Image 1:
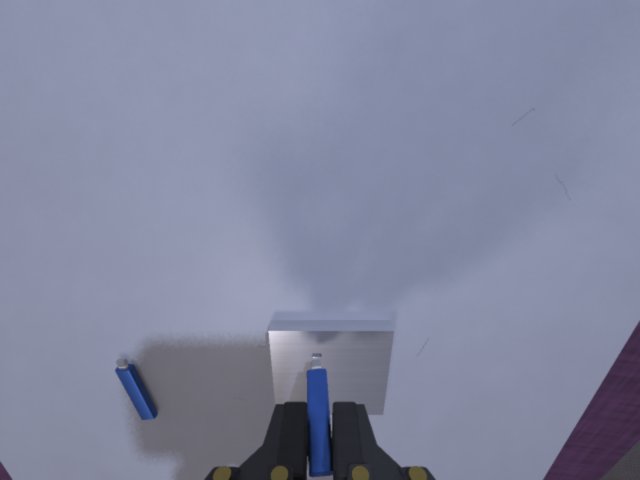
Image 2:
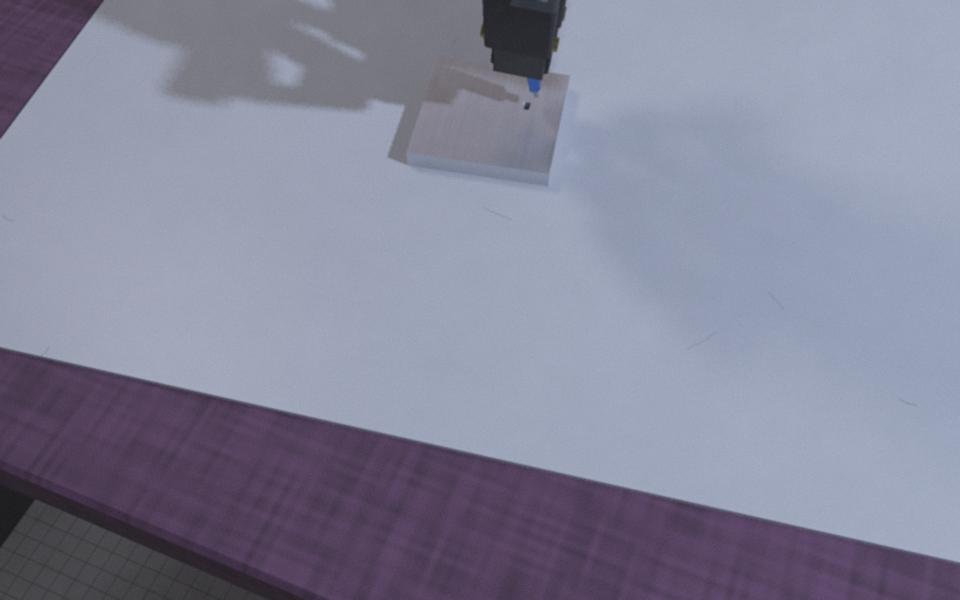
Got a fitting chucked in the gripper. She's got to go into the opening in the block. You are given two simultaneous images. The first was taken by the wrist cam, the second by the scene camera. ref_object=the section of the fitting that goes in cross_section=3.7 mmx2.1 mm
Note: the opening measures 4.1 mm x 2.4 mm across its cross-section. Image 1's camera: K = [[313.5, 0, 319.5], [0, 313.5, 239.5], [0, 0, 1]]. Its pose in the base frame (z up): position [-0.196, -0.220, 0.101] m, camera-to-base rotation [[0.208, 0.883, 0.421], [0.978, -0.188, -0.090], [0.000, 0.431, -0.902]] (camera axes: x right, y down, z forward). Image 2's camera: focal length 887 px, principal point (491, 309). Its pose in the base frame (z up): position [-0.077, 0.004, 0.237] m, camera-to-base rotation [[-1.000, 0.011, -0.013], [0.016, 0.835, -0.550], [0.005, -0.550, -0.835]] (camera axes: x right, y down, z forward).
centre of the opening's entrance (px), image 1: (316, 355)
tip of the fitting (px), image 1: (316, 361)
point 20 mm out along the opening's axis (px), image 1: (316, 396)
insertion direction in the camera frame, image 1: [0.00, -0.43, 0.90]
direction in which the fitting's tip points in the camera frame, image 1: [-0.05, -0.59, 0.81]
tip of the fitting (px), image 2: (537, 94)
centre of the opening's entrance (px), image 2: (526, 105)
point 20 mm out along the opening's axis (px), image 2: (528, 64)
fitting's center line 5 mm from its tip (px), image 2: (535, 84)
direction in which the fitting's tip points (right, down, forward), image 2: [0.18, 0.53, 0.83]
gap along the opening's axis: 6.5 mm
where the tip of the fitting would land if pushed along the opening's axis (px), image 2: (536, 106)
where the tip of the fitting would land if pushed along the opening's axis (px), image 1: (316, 349)
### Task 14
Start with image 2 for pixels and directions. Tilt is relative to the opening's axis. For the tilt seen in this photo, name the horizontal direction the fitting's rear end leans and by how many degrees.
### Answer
Left, 11°
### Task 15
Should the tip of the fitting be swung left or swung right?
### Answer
It should be swung left.
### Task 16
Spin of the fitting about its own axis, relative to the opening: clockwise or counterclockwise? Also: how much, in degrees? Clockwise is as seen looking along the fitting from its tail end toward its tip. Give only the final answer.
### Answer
6° counterclockwise
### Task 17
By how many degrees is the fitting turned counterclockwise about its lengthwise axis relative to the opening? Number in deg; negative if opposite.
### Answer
6
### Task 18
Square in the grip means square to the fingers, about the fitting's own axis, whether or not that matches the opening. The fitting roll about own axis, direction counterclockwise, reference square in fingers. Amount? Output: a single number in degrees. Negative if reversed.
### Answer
6
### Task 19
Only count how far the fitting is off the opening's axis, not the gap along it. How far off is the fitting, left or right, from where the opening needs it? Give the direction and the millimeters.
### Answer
3.6 mm right
